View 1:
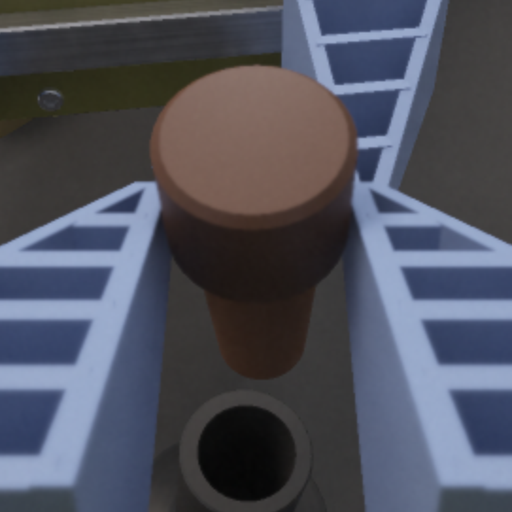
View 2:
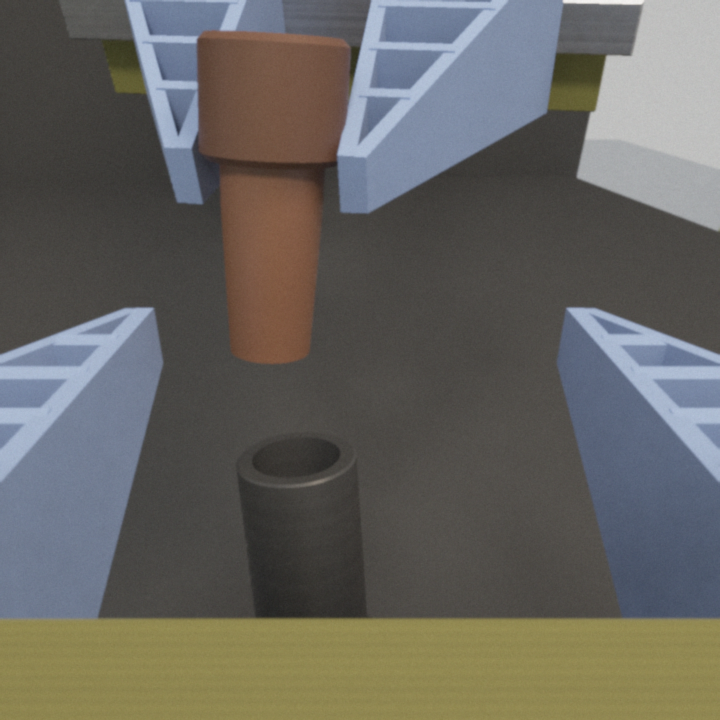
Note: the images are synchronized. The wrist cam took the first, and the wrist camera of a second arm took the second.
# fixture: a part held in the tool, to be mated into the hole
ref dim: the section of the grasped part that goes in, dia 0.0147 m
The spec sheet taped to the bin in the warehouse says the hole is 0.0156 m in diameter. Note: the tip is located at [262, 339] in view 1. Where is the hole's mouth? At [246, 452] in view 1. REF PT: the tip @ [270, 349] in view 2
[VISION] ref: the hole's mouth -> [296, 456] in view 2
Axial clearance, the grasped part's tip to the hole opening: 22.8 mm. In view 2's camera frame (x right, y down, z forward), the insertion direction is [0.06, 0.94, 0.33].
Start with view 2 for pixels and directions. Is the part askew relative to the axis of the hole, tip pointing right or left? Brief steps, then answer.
Tip at [270, 349]
30 mm back along its center line: [273, 150]
If it were straight, that would be at [249, 149]
The difference has a component of 23.3 px right
At about 7.1 px/mm, that's 23.3 / 7.1 = 3.3 mm
Its tail end leans asin(3.3 / 30) = 6° that way, so its tip points left
Answer: Left
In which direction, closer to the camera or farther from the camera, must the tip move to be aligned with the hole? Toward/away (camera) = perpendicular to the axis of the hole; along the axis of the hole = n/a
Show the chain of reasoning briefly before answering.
View 2: tip at [270, 349], hole at [296, 456]
View 1: tip at [262, 339], hole at [246, 452]
Let g be the gap along the axis, d the offset away from view 2's camera, and s the offset to the right in view 2
s ≈ -2.5 mm
In view 2 it looks 16.8 mm out along the axis: 0.9 g + 0.44 d = 16.8
In view 1 it looks 15.4 mm out along the axis: 0.33 g - 0.82 d - 0.47 s = 15.4
Solving: g = 22.7 mm, d = -8.2 mm
Answer: Farther
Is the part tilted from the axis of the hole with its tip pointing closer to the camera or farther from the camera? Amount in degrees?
2° farther
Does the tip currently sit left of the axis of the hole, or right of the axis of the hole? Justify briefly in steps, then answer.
Tip at [270, 349], hole at [296, 456]
Gap along the axis ≈ 22.8 mm
Pushed straight in, it lands at [283, 479]
Its miss has a component of 14.7 px left
Scale that way ≈ 5.9 px/mm
Offset = 14.7 / 5.9 = 2.5 mm
Answer: Left
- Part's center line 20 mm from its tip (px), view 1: [259, 266]
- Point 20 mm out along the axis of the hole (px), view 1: [259, 404]
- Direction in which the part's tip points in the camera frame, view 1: [0.02, 0.53, 0.84]
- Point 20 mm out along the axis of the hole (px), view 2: [285, 348]
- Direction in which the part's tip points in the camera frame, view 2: [-0.05, 0.93, 0.36]
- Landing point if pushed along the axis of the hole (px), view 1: [248, 400]
